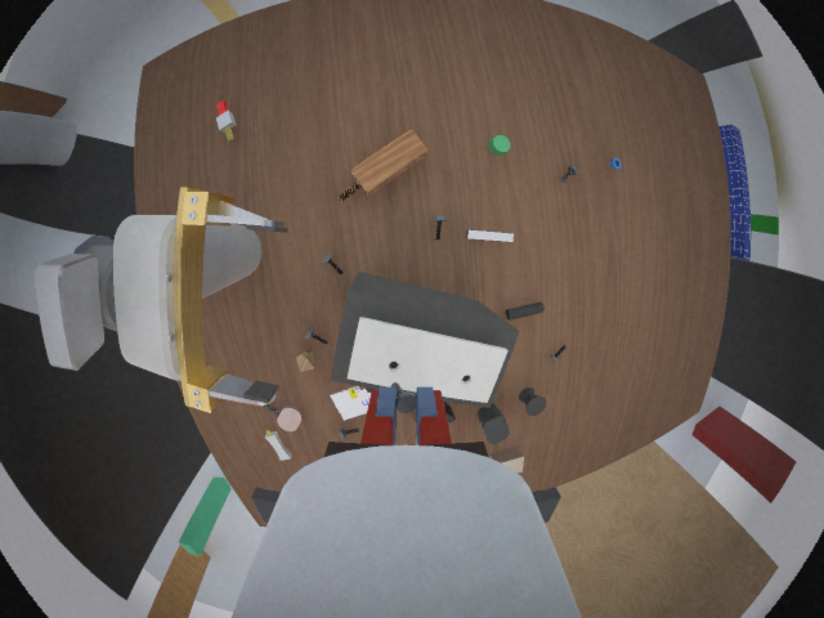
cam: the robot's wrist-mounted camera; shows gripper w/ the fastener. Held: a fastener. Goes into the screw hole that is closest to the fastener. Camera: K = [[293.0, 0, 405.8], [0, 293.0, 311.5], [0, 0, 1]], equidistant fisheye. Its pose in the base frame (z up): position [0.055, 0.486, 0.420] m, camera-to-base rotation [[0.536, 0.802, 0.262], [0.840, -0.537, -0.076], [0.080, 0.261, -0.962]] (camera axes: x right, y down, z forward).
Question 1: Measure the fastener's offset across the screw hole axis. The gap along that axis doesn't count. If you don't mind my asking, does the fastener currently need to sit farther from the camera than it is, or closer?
closer

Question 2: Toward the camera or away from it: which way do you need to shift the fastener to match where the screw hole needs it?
Toward

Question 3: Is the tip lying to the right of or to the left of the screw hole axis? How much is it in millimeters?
Left, 0.6 mm

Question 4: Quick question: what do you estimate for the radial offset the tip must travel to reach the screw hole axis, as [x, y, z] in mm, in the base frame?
[-6.2, 4.2, 0.0]

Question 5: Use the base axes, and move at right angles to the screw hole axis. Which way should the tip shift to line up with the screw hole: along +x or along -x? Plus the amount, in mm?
-x, 6.2 mm

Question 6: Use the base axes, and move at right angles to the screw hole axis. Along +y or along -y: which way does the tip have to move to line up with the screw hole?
+y

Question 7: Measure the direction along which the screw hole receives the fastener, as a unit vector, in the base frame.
[0.00, 0.00, -1.00]

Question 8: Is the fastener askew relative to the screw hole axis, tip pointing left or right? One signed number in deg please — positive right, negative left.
-16

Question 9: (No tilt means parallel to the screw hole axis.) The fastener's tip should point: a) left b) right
b
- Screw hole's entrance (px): [393, 366]
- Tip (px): [394, 385]
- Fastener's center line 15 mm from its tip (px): [403, 397]
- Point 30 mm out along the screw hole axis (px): [396, 391]
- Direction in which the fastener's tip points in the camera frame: [-0.35, -0.23, 0.91]
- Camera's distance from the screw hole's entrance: 18.3 cm
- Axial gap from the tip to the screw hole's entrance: 11.0 mm
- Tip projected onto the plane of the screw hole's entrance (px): [393, 377]
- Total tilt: 16 deg
